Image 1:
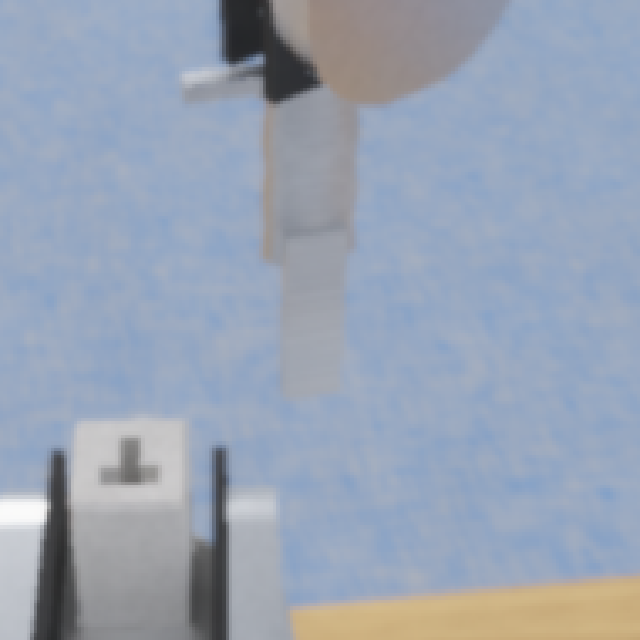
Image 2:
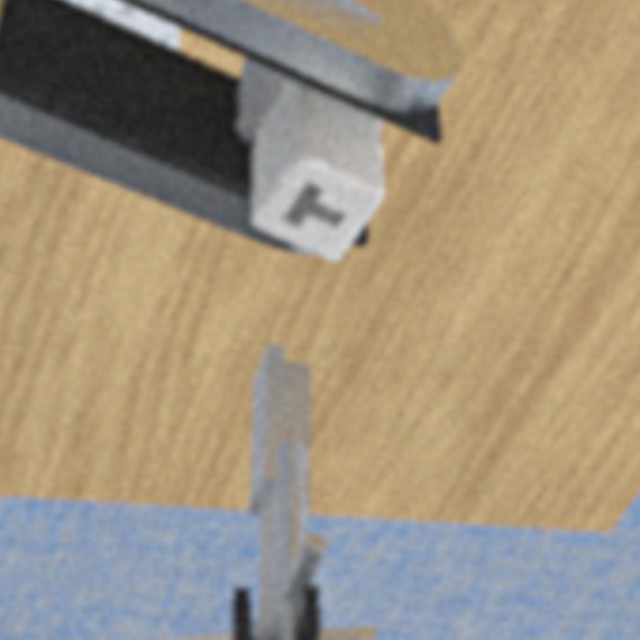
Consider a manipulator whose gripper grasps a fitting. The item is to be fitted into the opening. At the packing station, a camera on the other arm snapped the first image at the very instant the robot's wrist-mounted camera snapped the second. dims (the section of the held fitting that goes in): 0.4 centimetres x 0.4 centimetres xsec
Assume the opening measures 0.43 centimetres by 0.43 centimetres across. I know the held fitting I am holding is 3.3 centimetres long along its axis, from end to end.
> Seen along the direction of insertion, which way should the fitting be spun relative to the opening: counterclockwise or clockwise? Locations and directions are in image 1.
It should be spun clockwise.

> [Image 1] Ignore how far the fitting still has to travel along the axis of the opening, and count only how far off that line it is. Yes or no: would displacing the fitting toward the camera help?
Yes

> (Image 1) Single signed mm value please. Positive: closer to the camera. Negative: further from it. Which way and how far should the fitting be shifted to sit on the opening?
4
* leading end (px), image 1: (305, 376)
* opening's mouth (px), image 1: (129, 459)
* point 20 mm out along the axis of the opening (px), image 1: (114, 238)
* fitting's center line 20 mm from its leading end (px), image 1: (310, 148)
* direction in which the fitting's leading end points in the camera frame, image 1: [0.00, 0.85, 0.52]
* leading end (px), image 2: (284, 365)
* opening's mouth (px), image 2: (317, 211)
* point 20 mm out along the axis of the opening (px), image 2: (319, 384)
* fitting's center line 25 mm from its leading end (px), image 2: (281, 611)
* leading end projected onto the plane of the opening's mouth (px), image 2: (284, 334)
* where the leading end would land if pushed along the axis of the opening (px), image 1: (305, 414)

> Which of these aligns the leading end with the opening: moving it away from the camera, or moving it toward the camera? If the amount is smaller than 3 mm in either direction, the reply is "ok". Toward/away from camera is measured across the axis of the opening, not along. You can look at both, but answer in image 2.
toward

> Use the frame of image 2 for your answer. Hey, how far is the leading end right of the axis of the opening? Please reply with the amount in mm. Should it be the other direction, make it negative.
-3
